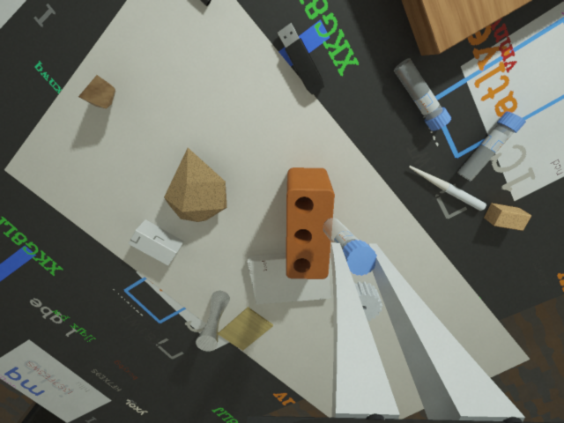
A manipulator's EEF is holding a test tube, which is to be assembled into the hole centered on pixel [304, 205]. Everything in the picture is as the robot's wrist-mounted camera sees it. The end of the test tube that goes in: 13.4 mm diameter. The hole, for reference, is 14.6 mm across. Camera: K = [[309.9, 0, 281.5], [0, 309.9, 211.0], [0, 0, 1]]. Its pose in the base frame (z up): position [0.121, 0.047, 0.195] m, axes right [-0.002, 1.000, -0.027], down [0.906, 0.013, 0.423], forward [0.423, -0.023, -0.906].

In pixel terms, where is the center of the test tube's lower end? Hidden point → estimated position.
(331, 226)
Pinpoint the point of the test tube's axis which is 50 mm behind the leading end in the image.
(356, 254)
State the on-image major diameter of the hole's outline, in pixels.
19 px
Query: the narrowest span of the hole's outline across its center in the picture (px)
17 px
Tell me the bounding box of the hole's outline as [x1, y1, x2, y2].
[294, 196, 313, 214]
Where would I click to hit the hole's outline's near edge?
(302, 196)
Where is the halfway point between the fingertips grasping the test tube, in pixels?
(352, 247)
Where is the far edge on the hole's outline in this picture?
(305, 213)
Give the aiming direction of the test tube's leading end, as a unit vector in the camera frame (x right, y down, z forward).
[-0.12, -0.26, 0.96]
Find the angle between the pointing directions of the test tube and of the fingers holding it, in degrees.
12.4°
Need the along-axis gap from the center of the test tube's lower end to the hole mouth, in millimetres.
22 mm
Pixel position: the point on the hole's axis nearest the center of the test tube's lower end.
(305, 218)
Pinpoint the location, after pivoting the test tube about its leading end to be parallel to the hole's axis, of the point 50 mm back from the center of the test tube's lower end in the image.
(342, 268)
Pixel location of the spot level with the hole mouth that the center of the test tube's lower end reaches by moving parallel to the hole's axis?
(328, 213)
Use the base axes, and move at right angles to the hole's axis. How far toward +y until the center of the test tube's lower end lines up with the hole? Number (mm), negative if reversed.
-19
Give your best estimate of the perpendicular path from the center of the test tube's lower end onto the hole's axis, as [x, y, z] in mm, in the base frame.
[-6.4, -18.8, 0.0]
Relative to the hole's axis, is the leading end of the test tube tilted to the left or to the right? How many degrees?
Left, 10.1°
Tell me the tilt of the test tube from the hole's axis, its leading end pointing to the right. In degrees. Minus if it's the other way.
-10.1
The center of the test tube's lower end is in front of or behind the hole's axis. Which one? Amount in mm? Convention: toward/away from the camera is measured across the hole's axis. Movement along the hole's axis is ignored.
Behind, 10 mm
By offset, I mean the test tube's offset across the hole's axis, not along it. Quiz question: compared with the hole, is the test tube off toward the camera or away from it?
Away from it
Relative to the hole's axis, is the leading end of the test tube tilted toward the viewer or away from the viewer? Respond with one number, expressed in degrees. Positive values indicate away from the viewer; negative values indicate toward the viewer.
8.1
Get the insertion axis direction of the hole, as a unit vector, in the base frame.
[0.00, 0.00, -1.00]
